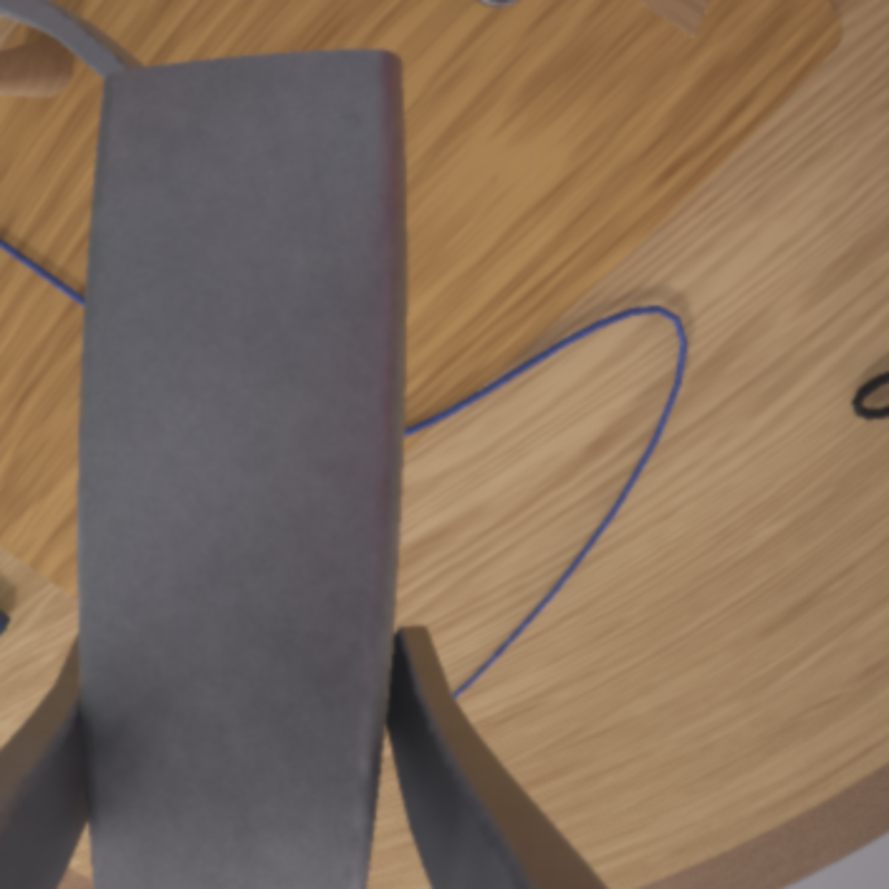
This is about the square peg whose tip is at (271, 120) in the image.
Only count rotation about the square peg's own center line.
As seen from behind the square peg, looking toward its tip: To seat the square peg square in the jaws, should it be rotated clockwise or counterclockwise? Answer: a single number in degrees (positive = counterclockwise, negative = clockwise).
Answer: -12
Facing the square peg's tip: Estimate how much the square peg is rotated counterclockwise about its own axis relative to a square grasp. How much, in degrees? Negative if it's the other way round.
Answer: -12
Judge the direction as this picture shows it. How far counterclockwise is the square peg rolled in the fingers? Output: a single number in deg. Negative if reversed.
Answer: +12
